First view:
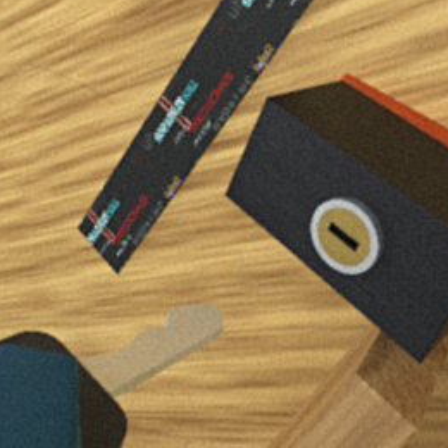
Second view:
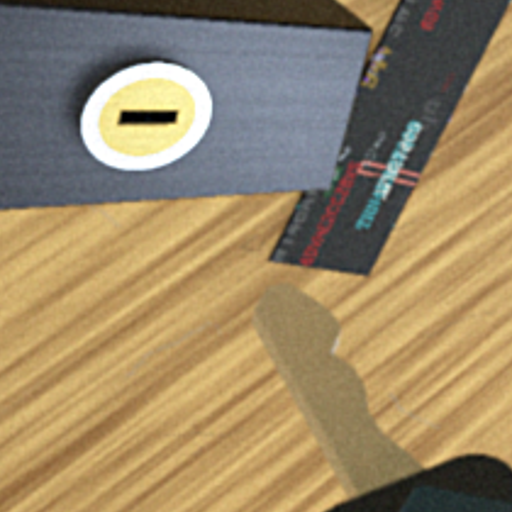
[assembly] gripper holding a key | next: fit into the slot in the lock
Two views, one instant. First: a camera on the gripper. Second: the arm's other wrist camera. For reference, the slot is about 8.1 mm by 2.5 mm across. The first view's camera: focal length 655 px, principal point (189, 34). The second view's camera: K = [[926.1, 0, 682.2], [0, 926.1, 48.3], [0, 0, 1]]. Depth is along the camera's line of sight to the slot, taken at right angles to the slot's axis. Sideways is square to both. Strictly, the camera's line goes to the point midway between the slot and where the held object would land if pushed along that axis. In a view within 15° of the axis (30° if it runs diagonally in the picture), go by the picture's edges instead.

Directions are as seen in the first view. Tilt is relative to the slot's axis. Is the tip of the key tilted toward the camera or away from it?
away

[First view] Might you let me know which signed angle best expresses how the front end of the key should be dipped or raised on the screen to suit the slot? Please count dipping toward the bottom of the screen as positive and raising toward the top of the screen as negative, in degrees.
-2°

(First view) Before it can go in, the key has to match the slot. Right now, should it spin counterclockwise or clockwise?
clockwise
